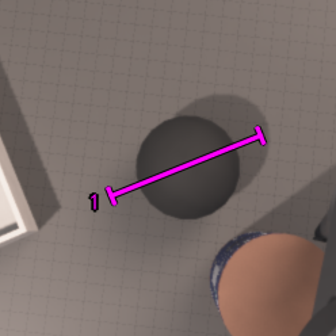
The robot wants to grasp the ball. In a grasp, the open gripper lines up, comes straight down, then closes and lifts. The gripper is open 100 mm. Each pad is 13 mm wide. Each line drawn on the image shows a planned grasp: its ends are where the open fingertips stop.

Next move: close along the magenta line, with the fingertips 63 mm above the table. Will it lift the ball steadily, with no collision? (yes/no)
no
